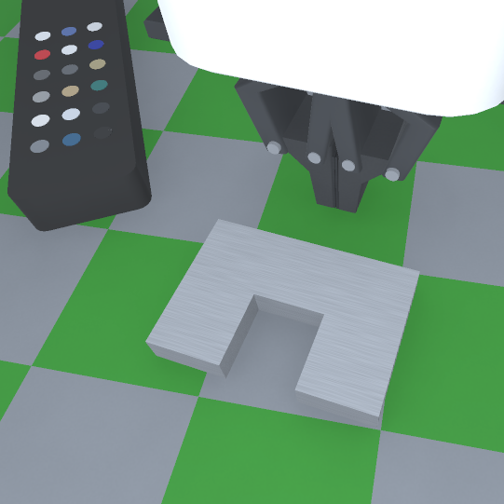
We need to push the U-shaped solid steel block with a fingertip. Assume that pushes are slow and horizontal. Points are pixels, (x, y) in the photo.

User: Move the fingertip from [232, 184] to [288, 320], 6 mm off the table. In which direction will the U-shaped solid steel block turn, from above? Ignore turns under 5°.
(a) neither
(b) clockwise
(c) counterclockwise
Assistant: c
